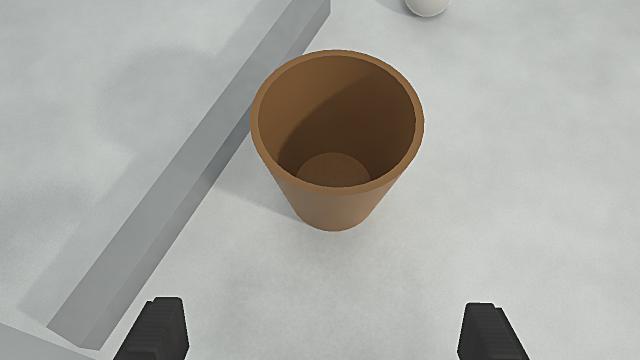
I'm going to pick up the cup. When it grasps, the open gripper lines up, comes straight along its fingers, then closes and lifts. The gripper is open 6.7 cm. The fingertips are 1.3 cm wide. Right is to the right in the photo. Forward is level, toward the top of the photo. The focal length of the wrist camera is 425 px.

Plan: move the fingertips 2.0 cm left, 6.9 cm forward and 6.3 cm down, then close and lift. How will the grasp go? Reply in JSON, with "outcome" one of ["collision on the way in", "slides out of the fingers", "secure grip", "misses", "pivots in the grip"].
{"outcome": "collision on the way in"}

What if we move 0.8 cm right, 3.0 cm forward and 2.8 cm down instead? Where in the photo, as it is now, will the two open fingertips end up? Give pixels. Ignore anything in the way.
(247, 240) and (448, 244)

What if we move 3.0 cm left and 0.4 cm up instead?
(55, 320) and (336, 326)
